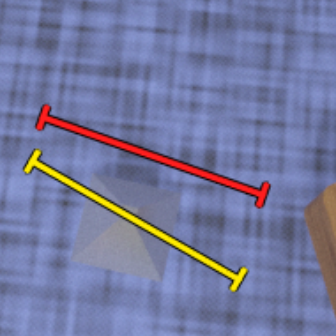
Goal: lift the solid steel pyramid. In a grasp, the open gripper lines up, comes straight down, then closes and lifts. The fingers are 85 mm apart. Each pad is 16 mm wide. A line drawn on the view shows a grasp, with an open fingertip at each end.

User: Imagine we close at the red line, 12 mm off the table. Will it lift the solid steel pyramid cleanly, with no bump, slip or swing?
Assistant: No
